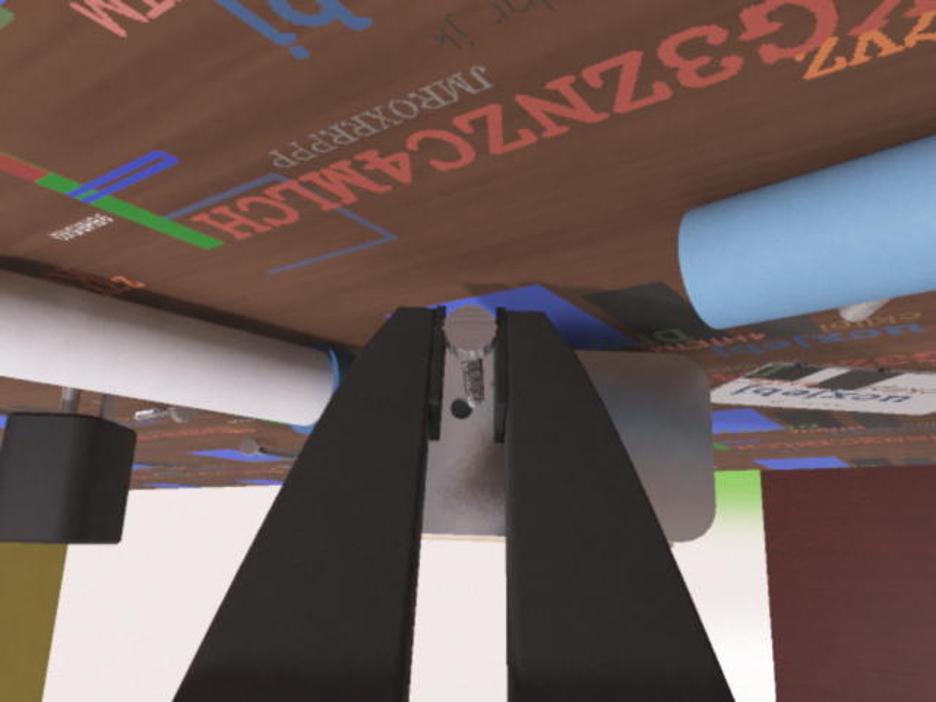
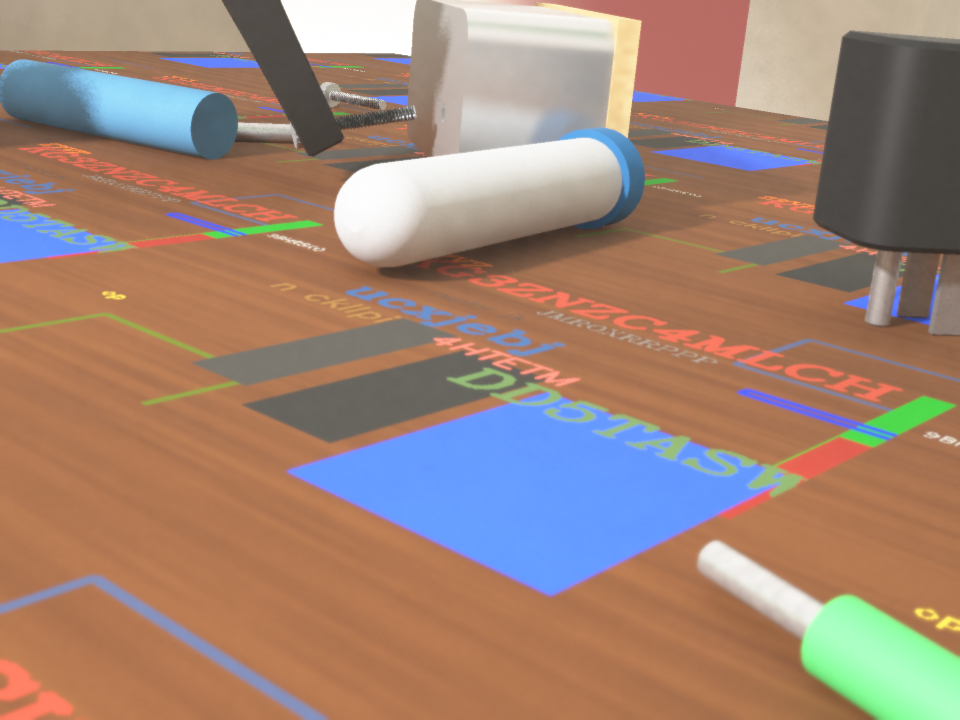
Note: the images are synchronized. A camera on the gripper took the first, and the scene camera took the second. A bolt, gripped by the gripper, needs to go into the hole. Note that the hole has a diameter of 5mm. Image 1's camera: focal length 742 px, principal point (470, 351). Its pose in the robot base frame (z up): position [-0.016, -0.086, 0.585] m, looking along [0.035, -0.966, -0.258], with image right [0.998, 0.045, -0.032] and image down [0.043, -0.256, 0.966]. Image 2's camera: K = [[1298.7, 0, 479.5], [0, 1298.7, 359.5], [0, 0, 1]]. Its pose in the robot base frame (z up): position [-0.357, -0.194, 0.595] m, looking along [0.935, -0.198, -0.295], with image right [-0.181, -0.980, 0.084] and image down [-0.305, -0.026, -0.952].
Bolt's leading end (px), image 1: (475, 399)
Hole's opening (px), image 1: (461, 408)
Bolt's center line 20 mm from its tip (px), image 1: (472, 359)
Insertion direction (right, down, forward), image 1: [-0.01, 0.26, 0.97]
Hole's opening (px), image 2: (443, 112)
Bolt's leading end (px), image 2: (414, 112)
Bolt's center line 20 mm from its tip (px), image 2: (341, 123)
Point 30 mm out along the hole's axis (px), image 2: (331, 105)
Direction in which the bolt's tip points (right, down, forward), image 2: [0.96, -0.19, 0.22]
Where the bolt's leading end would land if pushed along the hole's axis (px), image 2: (440, 114)
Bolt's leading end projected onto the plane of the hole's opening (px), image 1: (474, 405)
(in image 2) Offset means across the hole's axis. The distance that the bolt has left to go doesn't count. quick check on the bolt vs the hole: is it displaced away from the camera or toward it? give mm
away from the camera, 3.0 mm
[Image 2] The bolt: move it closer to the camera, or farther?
Closer
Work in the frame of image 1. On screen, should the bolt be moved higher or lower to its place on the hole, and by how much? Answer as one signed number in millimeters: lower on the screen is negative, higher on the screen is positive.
-0.7 mm
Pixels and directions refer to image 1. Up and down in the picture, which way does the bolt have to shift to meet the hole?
Down
